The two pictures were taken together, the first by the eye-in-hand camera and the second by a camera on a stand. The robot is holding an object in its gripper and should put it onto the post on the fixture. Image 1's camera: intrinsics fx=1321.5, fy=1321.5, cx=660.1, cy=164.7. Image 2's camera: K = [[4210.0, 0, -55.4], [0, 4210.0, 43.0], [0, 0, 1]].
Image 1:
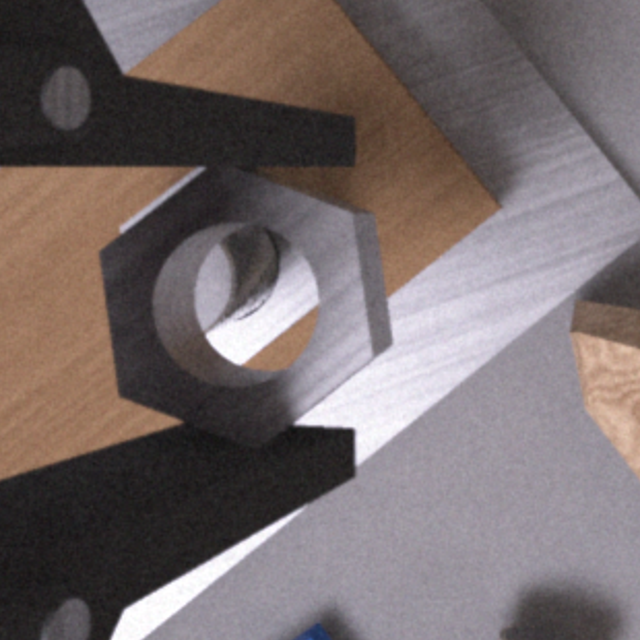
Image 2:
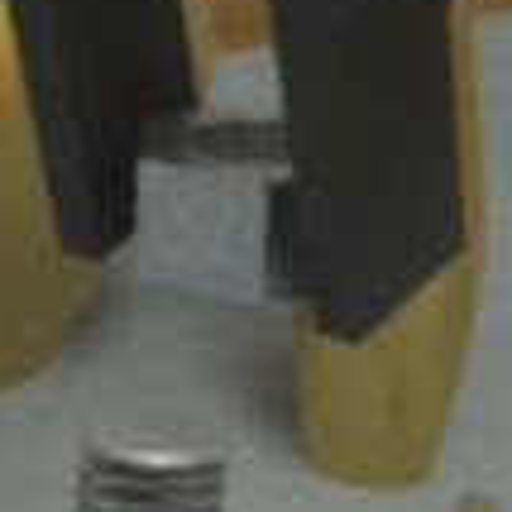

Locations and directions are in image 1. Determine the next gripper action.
Swing the object's rear end 3.1° right and 2.1° down in the image, pivoting on its leading end. Move the object 14.9 mm left. Then guide it straight on.
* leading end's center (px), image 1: (270, 296)
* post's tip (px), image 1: (170, 281)
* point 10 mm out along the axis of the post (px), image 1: (146, 288)
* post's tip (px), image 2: (155, 432)
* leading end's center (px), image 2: (257, 263)
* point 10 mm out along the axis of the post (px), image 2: (163, 341)
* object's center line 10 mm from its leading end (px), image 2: (260, 173)
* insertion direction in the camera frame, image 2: [-0.07, 0.97, 0.25]
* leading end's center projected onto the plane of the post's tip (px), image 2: (244, 403)
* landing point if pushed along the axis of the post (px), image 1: (295, 283)
